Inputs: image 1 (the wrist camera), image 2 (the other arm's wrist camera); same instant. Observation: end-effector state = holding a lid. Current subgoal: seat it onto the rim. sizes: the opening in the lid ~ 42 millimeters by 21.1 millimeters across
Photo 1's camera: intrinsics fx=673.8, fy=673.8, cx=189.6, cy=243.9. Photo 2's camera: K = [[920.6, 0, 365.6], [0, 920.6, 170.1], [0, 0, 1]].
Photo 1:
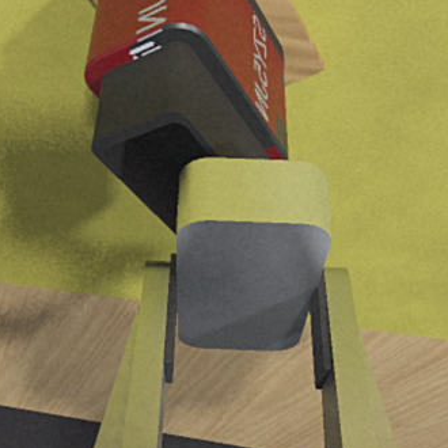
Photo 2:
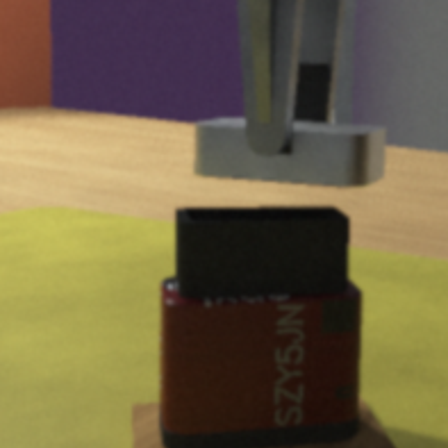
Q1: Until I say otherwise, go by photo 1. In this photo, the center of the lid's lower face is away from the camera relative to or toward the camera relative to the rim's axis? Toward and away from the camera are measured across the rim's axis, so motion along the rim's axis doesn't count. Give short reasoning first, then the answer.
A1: Photo 1: leading end at [244, 237], rim at [189, 192]
Photo 2: leading end at [290, 175], rim at [262, 213]
Let g be the gap along the axis, d the offset away from photo 1's camera, and s the offset to the right in photo 1
s ≈ 11.0 mm
In photo 1 it looks 8.1 mm out along the axis: 0.78 g + 0.62 d - 0.03 s = 8.1
In photo 2 it looks 6.9 mm across the axis (right is positive): 0.94 d + 0.35 s = 6.9
Solving: g = 8.2 mm, d = 3.2 mm
So: away
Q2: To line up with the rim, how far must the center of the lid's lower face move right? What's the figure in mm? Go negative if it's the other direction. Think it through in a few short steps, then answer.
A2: Leading end at [244, 237], rim at [189, 192]
Gap along the axis ≈ 8.2 mm
Pushed straight on, it lands at [244, 203]
Its miss has a component of 55.7 px right
Scale that way ≈ 5.06 px/mm
Offset = 55.7 / 5.06 = 11.0 mm
So: -11.0
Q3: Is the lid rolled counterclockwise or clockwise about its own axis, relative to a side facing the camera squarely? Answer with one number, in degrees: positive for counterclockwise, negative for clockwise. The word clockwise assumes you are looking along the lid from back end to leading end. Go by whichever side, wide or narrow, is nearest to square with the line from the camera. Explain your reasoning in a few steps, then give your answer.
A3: Across its leading end, its midline runs from [180, 234] to [309, 239]
Square to the camera, that would run from [180, 237] to [310, 236]
So it's rolled about 4° clockwise
So: -4
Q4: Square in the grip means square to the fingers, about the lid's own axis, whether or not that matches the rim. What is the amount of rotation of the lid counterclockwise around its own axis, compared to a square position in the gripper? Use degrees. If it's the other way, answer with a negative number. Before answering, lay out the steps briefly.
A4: Across its leading end, its midline runs from [180, 234] to [309, 239]
Square in the fingers, that would run from [180, 234] to [309, 239]
So it's rolled about 0°
So: 0
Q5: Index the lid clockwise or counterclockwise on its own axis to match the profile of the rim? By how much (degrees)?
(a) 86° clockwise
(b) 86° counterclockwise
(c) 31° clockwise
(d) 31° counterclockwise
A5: d
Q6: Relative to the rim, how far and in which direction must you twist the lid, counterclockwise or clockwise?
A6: Twist it 31° counterclockwise.
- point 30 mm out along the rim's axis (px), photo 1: [182, 329]
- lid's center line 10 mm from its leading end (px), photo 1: [245, 281]
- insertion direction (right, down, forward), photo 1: [0.04, -0.83, 0.56]
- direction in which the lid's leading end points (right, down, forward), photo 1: [0.04, -0.83, 0.56]
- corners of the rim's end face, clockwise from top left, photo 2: [174, 207], [334, 205], [353, 219], [180, 223]
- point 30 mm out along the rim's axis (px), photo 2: [264, 91]
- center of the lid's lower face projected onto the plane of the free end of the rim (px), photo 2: [289, 207]
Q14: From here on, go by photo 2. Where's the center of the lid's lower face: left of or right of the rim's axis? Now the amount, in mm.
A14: right, 6.8 mm
